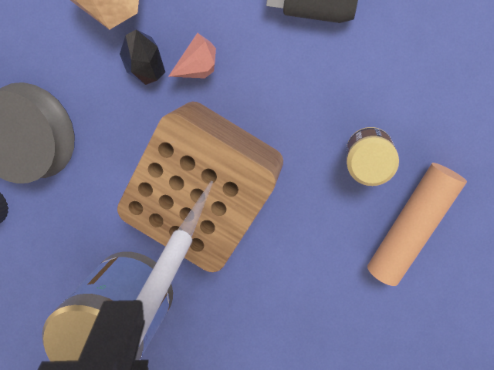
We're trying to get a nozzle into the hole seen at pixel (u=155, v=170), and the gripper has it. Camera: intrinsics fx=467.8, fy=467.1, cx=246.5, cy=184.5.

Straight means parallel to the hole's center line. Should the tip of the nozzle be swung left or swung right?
It should be swung left.
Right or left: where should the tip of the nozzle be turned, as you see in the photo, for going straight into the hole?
left
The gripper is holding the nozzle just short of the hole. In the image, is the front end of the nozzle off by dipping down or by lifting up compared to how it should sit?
up
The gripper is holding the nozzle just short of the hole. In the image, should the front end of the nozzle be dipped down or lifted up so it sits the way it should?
down
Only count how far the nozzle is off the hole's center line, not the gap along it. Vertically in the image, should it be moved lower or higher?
Lower
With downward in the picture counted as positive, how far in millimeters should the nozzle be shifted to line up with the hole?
+3.2 mm
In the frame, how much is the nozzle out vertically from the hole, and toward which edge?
3.2 mm, toward the top edge
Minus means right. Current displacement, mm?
-33.6 mm
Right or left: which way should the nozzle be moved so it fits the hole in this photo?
left
